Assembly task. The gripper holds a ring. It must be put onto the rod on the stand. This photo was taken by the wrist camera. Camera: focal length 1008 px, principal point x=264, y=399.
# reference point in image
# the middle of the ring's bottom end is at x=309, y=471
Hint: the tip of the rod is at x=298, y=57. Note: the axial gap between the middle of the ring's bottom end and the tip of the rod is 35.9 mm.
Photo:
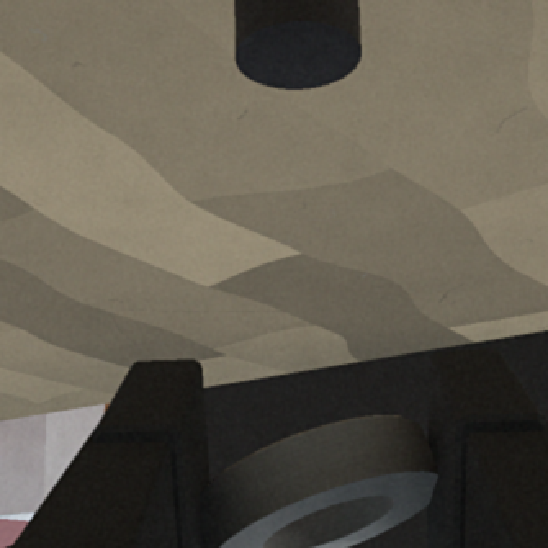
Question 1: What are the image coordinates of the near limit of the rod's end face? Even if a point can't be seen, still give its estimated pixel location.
x=297, y=21
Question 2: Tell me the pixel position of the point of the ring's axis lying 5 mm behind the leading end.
x=324, y=513
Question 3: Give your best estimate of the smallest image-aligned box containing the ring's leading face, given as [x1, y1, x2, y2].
[194, 413, 421, 520]
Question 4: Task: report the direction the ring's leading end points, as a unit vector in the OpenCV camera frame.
[-0.31, -0.87, 0.37]
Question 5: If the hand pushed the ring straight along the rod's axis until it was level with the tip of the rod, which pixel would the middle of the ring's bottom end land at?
x=300, y=162
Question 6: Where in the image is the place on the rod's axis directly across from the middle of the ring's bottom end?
x=308, y=435
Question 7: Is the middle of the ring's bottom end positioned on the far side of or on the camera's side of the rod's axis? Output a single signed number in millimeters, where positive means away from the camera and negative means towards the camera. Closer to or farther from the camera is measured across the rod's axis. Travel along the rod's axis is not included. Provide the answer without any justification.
22.3
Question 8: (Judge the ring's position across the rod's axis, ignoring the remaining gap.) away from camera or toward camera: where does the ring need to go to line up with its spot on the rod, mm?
toward camera, 22.3 mm
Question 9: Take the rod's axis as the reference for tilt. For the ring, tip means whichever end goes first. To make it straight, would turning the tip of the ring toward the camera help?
Yes
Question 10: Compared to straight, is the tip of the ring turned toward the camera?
No
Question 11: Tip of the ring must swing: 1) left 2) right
2
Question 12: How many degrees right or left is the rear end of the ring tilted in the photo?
18° right.
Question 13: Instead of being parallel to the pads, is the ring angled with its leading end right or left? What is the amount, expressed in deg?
Left, 18°
